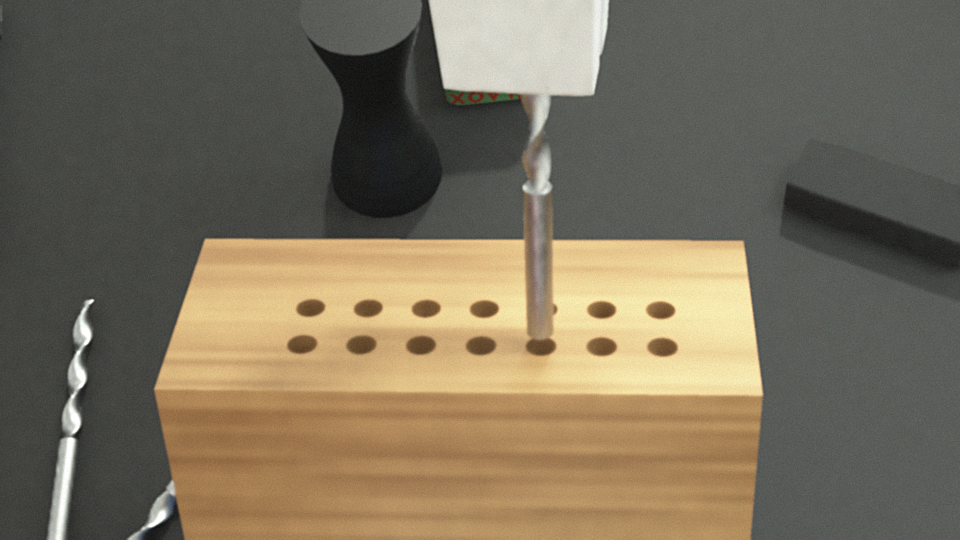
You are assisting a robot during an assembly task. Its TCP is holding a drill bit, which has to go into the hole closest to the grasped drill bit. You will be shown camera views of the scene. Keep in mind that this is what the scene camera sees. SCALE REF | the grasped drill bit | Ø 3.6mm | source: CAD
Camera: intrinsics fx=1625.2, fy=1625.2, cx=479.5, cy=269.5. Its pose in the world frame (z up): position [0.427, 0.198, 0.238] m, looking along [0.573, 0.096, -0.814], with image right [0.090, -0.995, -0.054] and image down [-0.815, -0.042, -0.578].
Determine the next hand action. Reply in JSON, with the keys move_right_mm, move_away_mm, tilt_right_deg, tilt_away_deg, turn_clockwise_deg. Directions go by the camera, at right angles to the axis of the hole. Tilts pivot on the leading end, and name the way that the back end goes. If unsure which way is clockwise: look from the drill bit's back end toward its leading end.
{"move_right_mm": 0.1, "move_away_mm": 0.2, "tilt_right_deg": 0, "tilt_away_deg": 0, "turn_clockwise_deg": 0}
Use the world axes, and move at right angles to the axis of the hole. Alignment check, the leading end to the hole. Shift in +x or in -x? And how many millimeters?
0 mm
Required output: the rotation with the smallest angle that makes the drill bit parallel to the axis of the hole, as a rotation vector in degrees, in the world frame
[0, 0, 0]
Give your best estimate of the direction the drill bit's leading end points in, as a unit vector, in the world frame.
[-0.32, -0.01, -0.95]
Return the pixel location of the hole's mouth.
[541, 346]
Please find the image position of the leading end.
[540, 333]
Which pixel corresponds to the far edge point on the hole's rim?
[540, 336]
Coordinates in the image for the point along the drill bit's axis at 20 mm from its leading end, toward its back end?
[537, 207]
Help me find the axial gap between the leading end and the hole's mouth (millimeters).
2
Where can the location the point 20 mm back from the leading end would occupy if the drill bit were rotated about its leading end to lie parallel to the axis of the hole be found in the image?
[537, 207]
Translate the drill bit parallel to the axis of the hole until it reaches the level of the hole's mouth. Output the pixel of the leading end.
[540, 347]
